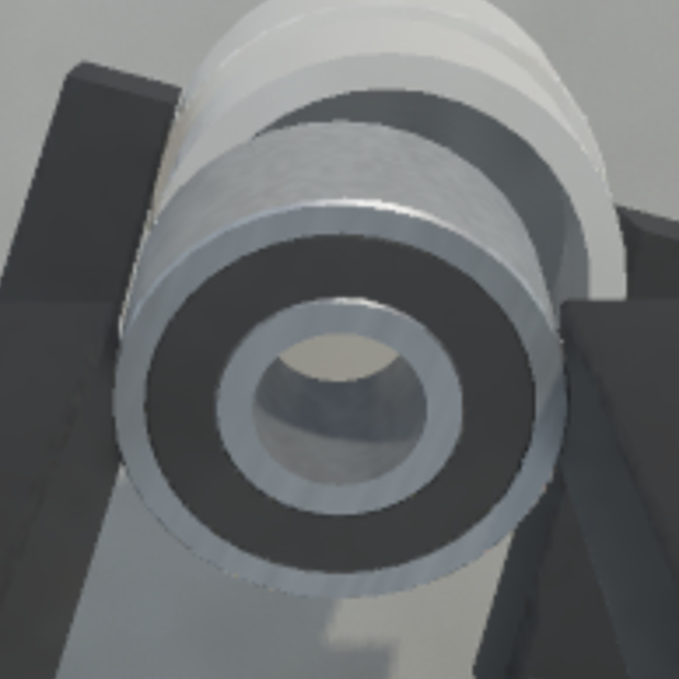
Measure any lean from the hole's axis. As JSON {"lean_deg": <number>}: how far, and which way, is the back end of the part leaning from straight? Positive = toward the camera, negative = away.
{"lean_deg": -7.5}
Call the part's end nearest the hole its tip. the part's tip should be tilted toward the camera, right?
no
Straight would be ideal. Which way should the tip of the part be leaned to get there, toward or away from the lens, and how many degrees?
Away from the lens, 7.5°
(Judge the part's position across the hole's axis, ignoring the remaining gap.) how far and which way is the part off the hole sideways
4.0 mm left
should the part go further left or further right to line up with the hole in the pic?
further right
